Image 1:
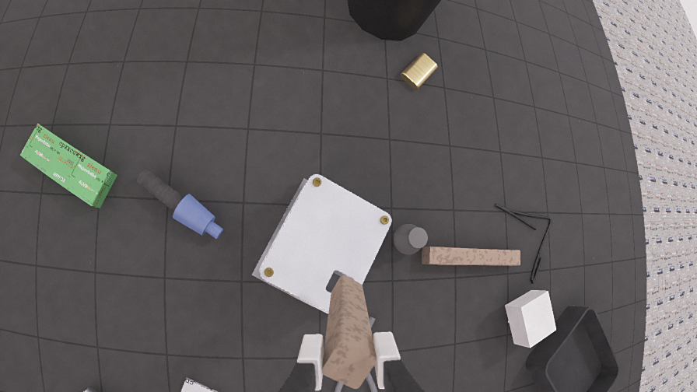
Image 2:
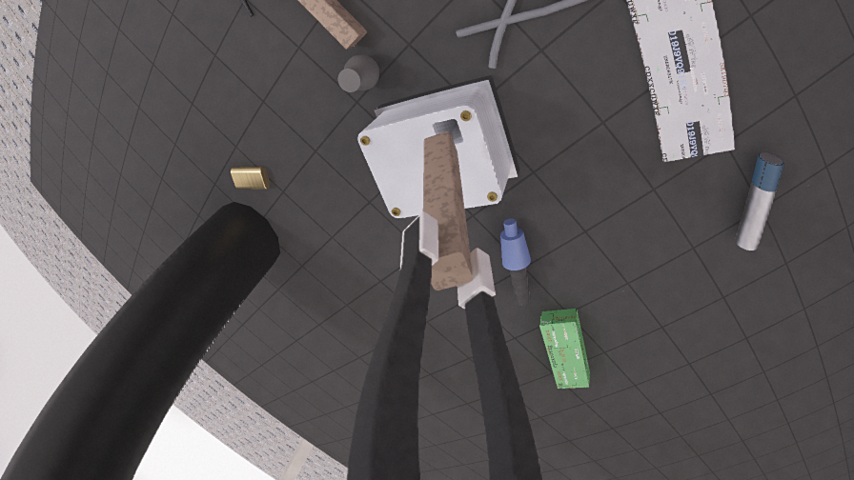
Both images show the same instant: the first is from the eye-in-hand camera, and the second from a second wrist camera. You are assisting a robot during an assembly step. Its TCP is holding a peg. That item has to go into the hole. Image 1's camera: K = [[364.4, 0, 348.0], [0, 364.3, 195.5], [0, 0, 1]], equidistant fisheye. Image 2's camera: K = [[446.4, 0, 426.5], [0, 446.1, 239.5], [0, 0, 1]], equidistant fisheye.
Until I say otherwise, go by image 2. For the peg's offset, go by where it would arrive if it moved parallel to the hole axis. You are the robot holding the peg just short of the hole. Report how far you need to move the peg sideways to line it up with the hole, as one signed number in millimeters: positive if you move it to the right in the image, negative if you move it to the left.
-1.7 mm
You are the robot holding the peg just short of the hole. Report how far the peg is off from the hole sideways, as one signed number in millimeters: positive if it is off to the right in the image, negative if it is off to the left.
+1.7 mm
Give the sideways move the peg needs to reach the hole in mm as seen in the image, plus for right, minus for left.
-1.7 mm
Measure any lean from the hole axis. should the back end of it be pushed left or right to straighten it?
left
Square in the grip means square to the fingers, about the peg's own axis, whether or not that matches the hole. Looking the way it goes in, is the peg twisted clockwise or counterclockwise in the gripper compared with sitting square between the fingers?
It's twisted clockwise in the gripper.
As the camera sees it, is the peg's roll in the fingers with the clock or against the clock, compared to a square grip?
with the clock
